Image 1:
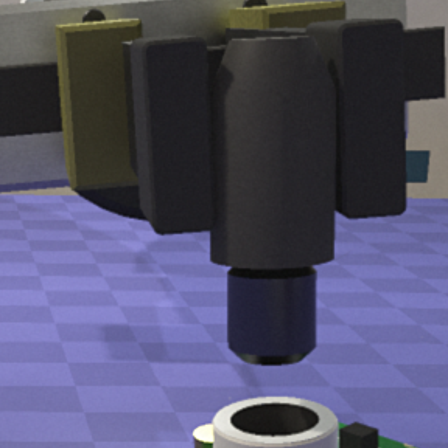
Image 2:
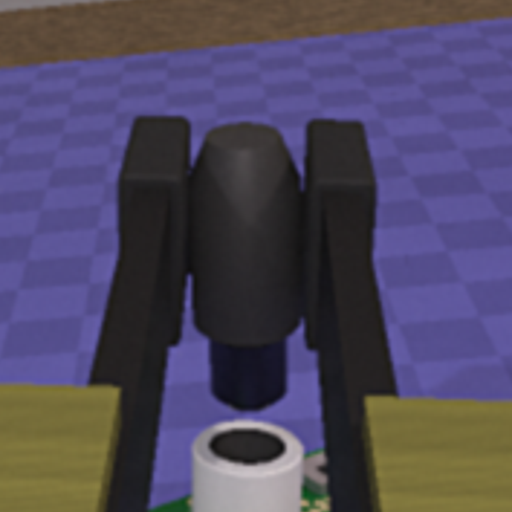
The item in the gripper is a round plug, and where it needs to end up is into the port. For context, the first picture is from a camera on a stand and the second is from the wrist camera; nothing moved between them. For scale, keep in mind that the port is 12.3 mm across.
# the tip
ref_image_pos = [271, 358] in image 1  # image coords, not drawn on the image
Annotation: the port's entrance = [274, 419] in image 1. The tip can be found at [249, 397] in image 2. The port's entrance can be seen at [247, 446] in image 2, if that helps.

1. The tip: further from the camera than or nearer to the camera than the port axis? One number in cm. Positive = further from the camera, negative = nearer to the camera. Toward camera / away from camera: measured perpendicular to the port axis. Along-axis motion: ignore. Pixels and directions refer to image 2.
-0.09
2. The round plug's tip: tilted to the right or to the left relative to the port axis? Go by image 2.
right
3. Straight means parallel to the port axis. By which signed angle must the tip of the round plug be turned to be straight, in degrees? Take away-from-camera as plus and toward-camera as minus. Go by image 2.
-7°
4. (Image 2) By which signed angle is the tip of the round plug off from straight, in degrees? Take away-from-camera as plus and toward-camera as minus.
+7°
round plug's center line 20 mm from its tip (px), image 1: [271, 214]
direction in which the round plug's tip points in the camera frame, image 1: [0.05, 0.97, 0.23]
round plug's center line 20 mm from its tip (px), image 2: [246, 281]
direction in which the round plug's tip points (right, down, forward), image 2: [0.05, 0.93, 0.38]
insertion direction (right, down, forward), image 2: [0.00, 0.96, 0.26]
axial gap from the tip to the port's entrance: 0.88 cm
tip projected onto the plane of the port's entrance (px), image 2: [247, 448]
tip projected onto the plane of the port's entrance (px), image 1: [272, 417]
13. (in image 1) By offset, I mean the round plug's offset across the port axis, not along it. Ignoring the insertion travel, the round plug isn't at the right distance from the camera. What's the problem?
It's too far from the camera.
